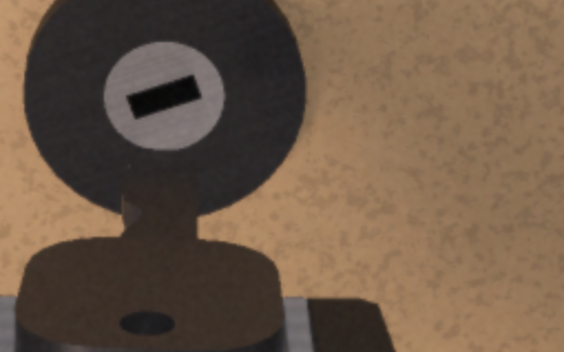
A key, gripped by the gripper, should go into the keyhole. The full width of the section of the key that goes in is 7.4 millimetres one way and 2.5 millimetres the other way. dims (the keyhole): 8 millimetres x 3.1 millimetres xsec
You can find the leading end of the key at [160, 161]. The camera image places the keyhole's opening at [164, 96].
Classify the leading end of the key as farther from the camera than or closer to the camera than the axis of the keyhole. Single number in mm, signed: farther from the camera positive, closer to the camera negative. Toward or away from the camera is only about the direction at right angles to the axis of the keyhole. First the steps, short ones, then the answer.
Leading end at [160, 161], keyhole at [164, 96]
Gap along the axis ≈ 20.0 mm
Pushed straight in, it lands at [155, 76]
Its miss has a component of 20.6 px closer to the camera
Scale that way ≈ 8.18 px/mm
Offset = 20.6 / 8.18 = 2.5 mm
=> -2.5

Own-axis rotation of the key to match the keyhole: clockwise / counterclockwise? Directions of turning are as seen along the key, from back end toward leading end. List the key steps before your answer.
Across its leading end, its midline runs from [148, 160] to [171, 161]
Matched to the keyhole, that would run from [149, 164] to [170, 157]
So it's rolled about 19° clockwise
=> counterclockwise

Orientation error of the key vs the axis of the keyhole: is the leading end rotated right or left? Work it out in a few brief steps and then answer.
Leading end at [160, 161]
30 mm back along its center line: [151, 289]
If it were straight, that would be at [169, 338]
The difference has a component of 15.4 px left
At about 12.73 px/mm, that's 15.4 / 12.73 = 1.2 mm
Its back end leans asin(1.2 / 30) = 2° that way, so its leading end points right
=> right

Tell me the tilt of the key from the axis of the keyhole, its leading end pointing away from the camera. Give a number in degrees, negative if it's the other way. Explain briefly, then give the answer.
Leading end at [160, 161]
30 mm back along its center line: [151, 289]
If it were straight, that would be at [169, 338]
The difference has a component of 47.1 px closer to the camera
At about 10.86 px/mm, that's 47.1 / 10.86 = 4.3 mm
Its back end leans asin(4.3 / 30) = 8° that way, so its leading end points farther from the camera
=> +8

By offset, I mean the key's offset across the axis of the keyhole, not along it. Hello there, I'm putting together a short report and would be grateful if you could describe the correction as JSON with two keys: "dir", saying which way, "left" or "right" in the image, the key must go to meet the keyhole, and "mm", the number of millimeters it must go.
{"dir": "right", "mm": 0.8}

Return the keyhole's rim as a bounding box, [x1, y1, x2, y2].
[125, 73, 202, 119]

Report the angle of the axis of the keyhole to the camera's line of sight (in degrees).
25 deg

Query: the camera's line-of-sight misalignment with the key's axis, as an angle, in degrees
20 deg

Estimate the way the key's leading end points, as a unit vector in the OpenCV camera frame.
[0.10, -0.22, 0.97]
